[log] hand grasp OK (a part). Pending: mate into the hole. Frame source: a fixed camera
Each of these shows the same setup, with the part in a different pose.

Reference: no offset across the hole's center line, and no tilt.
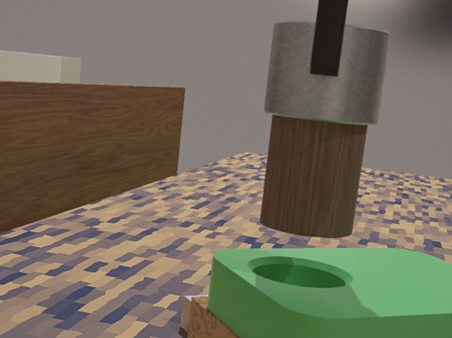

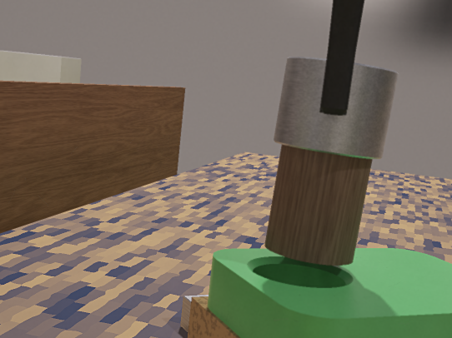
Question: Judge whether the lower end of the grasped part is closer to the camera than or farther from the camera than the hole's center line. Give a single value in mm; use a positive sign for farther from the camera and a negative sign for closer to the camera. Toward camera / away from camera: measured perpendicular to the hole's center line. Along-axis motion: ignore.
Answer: 7.2
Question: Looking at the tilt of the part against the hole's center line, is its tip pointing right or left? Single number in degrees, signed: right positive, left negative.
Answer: -2
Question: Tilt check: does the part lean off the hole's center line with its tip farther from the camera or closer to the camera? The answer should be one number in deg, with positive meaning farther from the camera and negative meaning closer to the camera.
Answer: -2
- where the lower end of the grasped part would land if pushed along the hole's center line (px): (306, 266)
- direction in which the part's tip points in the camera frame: [-0.15, 0.98, 0.15]

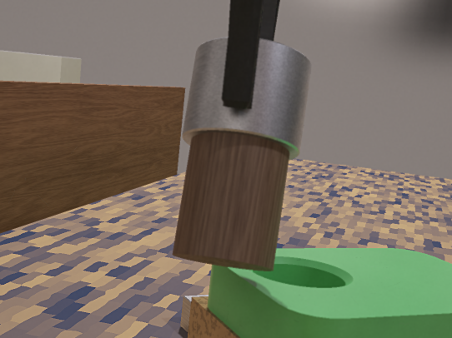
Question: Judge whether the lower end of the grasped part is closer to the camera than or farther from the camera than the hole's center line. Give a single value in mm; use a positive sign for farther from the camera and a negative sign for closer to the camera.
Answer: -25.9
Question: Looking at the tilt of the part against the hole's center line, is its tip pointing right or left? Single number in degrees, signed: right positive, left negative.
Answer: -1
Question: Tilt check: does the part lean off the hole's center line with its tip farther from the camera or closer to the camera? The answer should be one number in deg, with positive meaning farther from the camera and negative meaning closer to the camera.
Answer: -20
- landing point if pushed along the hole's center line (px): (220, 284)
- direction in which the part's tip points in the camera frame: [-0.16, 0.97, -0.16]

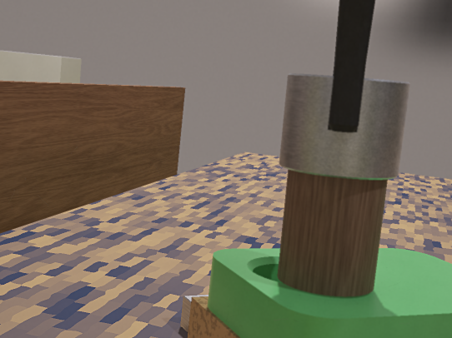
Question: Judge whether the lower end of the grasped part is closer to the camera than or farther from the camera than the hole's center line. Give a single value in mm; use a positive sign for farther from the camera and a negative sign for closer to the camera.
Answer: -9.1
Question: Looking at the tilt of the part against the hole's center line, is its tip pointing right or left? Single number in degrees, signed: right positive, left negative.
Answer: 1
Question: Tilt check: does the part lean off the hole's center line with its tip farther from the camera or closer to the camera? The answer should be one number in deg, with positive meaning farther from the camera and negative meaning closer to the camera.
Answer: 0
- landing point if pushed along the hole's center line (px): (324, 282)
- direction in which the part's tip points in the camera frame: [-0.08, 0.98, 0.17]

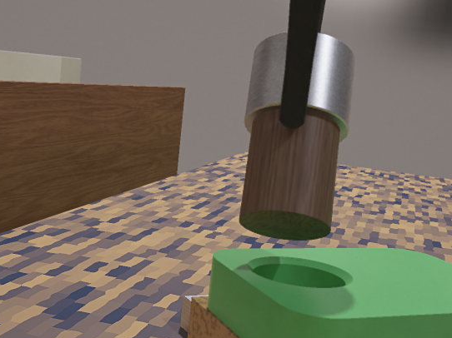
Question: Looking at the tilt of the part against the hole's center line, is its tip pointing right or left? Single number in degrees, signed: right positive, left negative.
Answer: 1
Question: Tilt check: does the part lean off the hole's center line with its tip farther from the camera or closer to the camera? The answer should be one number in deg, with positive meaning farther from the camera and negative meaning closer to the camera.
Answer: -30
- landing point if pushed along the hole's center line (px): (278, 269)
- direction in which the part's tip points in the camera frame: [-0.15, 0.93, -0.33]

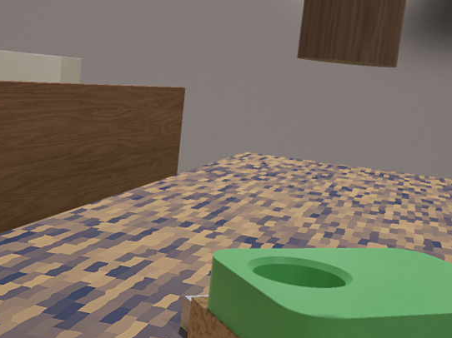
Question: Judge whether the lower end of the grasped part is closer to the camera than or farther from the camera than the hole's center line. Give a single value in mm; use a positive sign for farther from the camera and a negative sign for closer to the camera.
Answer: -3.1
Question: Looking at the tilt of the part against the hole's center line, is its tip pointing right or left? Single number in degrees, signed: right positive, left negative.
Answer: 0
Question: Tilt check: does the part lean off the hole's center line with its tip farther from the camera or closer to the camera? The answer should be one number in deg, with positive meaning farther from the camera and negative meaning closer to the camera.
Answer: 0
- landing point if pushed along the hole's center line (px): (316, 276)
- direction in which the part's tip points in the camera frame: [-0.10, 0.98, 0.18]
